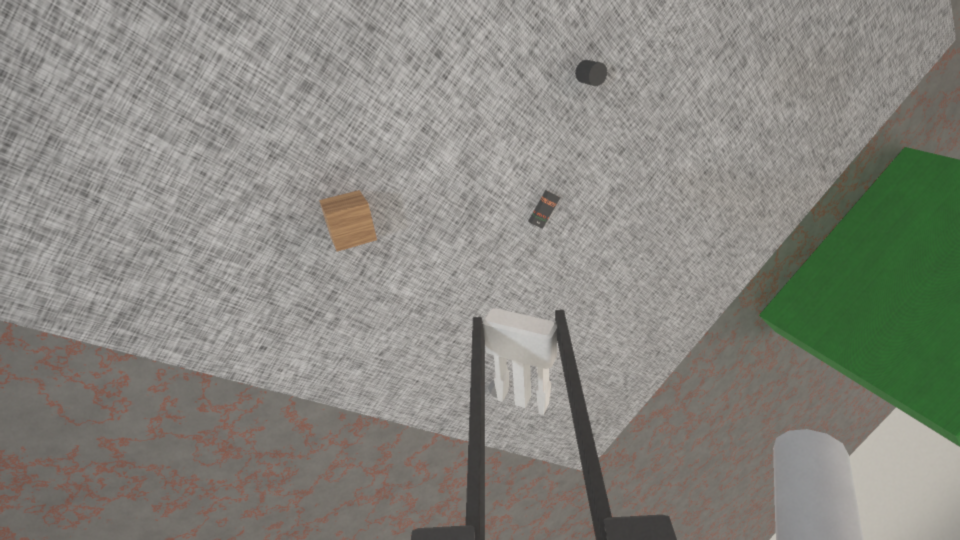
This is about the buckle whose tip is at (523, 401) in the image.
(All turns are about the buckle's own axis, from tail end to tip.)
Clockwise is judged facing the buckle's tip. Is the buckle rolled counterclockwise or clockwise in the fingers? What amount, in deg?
counterclockwise, 25.4°
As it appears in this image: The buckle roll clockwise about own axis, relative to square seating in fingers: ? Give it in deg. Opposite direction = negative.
25.4
